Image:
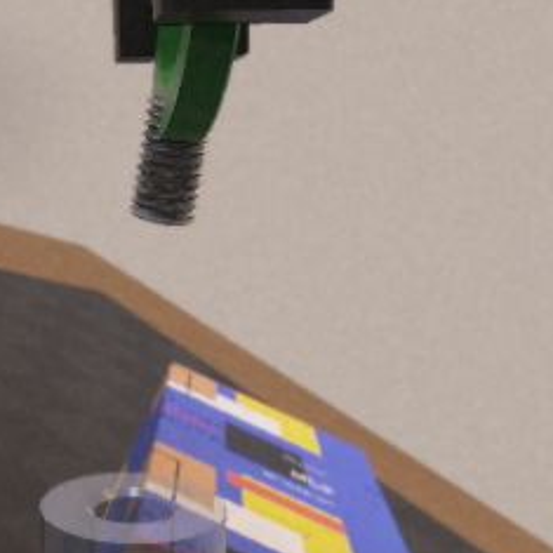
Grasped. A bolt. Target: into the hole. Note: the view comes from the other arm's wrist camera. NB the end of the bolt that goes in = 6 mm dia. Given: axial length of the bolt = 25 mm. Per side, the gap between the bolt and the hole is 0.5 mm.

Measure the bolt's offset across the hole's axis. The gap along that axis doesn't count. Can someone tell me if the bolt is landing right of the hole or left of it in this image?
It's landing right of it.
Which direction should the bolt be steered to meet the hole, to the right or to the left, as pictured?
It should be steered to the left.
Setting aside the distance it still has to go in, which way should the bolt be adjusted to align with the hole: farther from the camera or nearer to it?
Nearer
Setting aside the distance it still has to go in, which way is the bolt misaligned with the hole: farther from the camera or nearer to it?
Farther
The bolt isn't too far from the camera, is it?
Yes, it is.
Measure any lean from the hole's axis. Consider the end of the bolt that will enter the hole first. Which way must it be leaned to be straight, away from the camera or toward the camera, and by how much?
Toward the camera, 9.9°
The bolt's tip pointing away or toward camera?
away
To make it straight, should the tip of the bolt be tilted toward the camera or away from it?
The tip should be tilted 9.9° toward the camera.
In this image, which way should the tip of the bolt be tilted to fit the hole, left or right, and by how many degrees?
Right, 8.9 degrees
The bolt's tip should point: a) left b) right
b
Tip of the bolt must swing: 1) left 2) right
2
